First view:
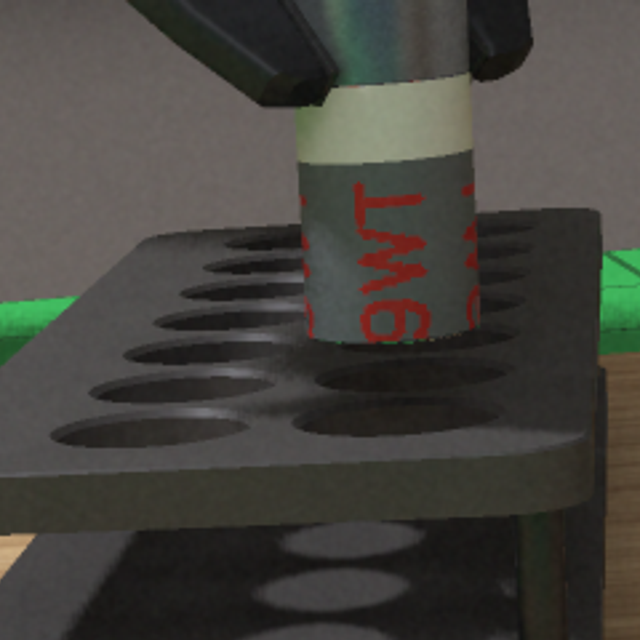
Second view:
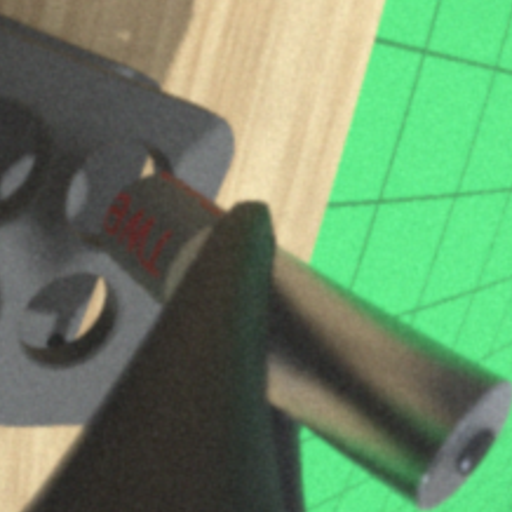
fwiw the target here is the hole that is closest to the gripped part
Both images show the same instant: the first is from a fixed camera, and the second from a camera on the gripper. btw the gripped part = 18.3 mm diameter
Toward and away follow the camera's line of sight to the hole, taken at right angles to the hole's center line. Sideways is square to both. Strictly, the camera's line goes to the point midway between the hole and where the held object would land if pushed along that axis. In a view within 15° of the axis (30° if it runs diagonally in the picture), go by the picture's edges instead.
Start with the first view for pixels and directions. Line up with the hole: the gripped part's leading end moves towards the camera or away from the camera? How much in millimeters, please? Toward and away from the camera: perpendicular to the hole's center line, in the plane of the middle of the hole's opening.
0 mm
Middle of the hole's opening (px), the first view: [397, 416]
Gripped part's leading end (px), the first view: [393, 331]
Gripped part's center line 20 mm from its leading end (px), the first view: [384, 143]
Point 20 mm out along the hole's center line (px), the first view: [388, 230]
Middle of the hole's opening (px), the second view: [121, 198]
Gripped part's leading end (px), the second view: [148, 221]
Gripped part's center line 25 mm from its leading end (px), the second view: [241, 294]
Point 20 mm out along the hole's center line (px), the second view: [185, 250]
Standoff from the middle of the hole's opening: 9 mm
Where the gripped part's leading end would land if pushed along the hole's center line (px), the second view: [121, 198]
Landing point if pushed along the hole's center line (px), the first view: [397, 416]
